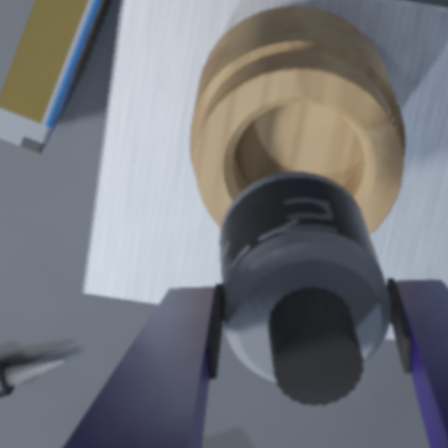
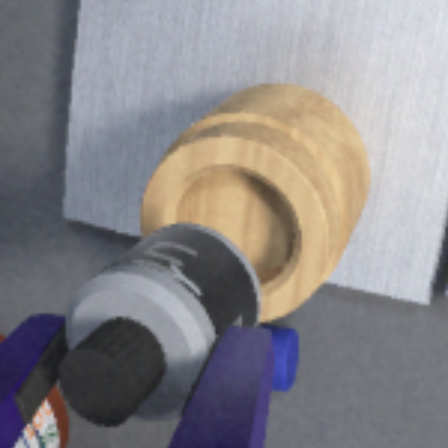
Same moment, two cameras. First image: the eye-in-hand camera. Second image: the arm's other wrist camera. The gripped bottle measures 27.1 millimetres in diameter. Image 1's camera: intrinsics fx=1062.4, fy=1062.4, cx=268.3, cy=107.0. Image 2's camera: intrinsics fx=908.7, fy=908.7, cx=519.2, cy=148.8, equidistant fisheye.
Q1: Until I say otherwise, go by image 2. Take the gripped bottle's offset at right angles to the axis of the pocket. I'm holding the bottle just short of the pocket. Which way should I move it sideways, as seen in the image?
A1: Left.

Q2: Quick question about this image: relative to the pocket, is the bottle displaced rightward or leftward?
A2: It's displaced rightward.

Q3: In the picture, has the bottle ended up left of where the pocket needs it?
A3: No

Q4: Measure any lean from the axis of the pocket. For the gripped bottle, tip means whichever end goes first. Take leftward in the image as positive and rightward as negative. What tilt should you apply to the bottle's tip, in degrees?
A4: 4°

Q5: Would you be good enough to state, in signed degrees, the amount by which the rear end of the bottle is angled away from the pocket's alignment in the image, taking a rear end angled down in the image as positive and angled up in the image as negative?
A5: -3°
